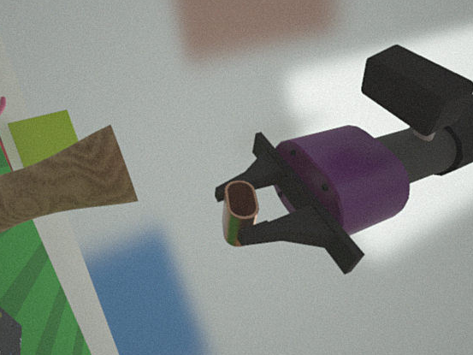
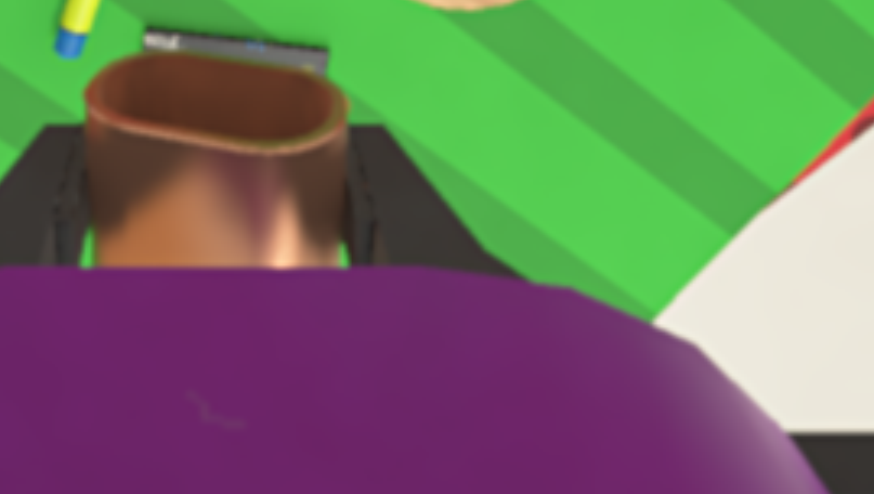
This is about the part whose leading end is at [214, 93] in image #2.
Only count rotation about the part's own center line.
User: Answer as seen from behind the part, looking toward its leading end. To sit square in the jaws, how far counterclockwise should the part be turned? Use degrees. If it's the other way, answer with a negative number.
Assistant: -19

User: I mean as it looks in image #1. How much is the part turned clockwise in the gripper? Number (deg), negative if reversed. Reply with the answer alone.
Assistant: +19

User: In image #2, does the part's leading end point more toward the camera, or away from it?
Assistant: toward

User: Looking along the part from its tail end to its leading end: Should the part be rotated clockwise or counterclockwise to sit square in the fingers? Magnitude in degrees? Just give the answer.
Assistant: clockwise, 19°

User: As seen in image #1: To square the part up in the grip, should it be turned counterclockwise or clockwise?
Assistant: counterclockwise
